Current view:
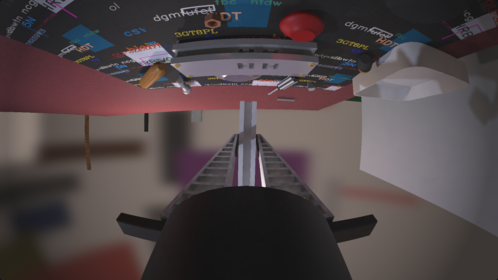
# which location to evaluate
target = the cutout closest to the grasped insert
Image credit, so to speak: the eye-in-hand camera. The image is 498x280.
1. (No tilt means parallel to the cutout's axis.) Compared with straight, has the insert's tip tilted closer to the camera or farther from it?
Farther from the camera.
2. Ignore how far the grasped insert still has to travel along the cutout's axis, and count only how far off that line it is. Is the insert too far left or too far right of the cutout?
right
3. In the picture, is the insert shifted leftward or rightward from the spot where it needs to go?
It's shifted rightward.
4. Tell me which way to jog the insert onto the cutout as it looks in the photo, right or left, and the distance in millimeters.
Left, 2.8 millimeters
